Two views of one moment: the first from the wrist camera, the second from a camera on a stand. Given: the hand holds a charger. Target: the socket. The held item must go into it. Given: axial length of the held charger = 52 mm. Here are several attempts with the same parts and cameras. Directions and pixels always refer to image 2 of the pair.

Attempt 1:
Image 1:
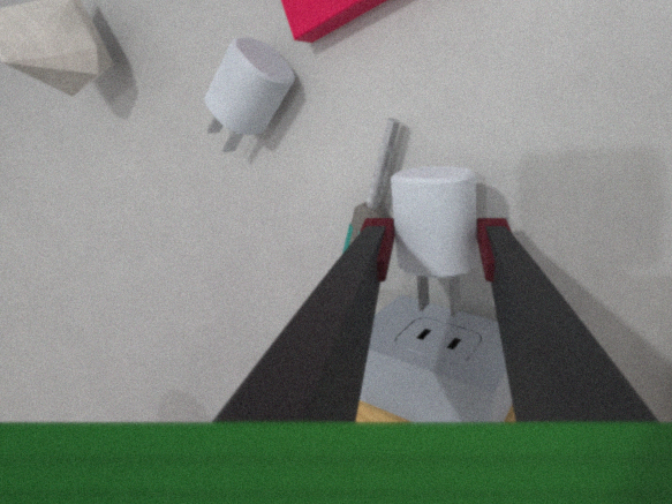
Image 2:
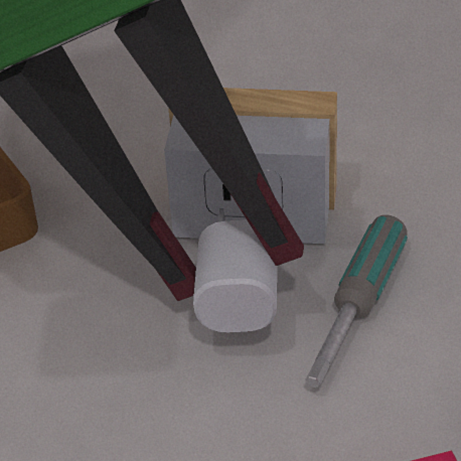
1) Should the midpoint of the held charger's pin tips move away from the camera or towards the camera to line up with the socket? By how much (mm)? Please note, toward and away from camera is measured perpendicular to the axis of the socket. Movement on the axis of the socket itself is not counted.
0.2 mm away
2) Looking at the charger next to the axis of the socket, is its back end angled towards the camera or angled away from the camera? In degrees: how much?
2° towards
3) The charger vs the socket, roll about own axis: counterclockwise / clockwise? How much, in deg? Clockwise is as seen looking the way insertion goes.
3° counterclockwise
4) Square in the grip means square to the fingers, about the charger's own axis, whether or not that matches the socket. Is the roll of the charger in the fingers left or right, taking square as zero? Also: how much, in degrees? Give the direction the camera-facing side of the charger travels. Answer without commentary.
24° right
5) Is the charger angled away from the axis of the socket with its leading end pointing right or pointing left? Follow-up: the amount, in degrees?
5° left
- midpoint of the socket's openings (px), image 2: [243, 193]

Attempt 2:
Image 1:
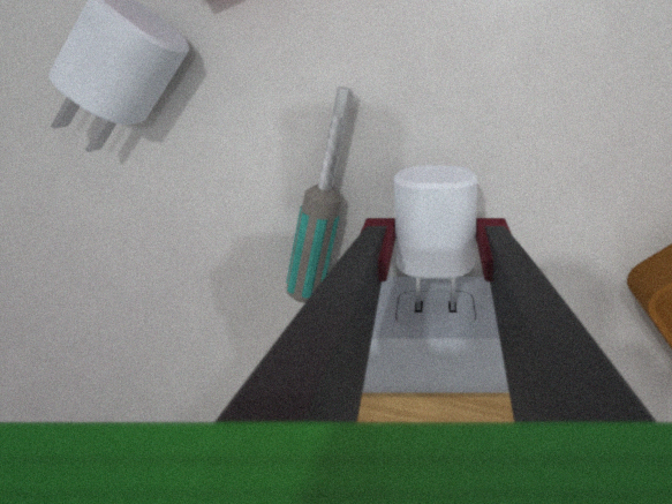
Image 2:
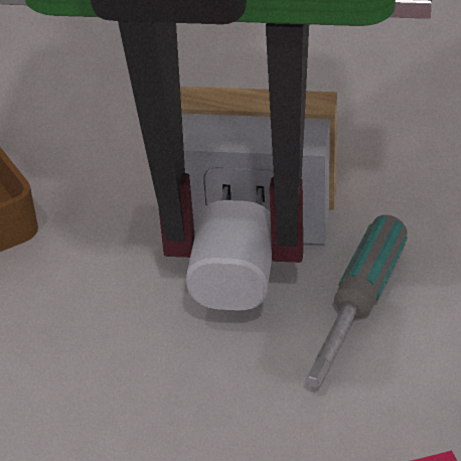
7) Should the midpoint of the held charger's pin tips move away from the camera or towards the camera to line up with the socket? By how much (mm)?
0.0 mm
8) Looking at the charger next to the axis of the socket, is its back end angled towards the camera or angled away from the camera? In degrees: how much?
0°
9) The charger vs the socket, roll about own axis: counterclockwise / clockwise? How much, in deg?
0°
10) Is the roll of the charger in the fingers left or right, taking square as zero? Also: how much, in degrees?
0°
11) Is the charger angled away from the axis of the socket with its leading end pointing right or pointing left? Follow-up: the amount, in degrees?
0°
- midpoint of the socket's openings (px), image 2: [243, 193]
